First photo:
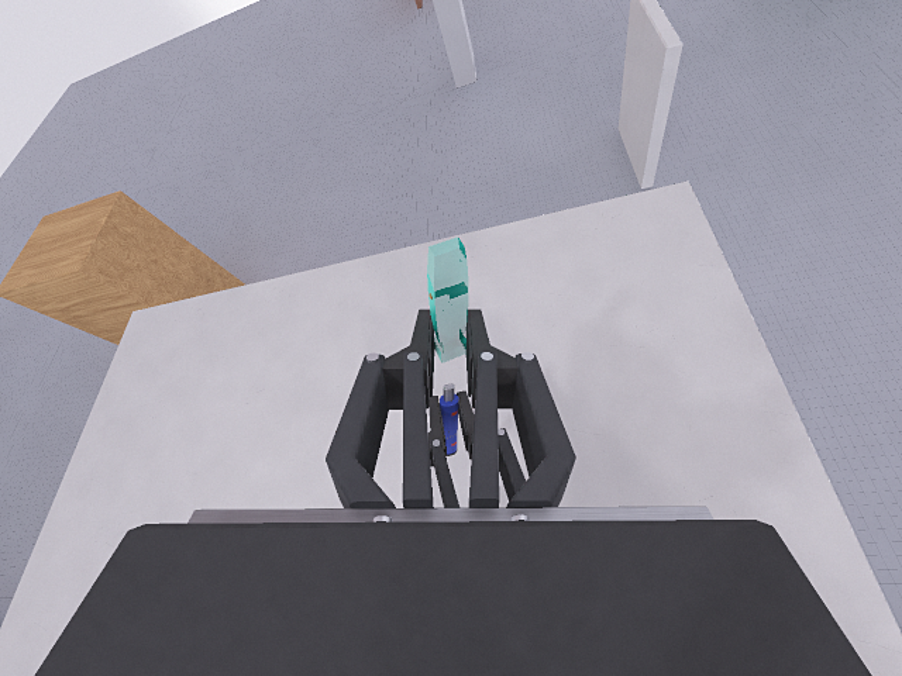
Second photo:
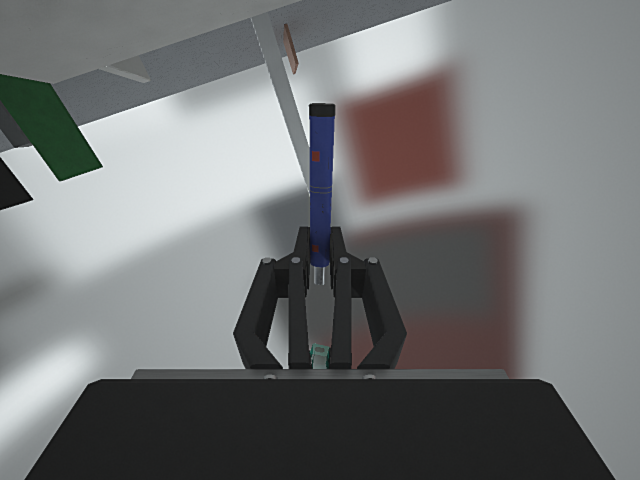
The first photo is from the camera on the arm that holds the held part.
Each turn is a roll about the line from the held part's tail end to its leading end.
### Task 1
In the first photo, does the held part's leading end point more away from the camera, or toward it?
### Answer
Away
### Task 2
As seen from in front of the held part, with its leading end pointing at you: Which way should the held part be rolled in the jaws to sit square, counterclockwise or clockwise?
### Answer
Counterclockwise
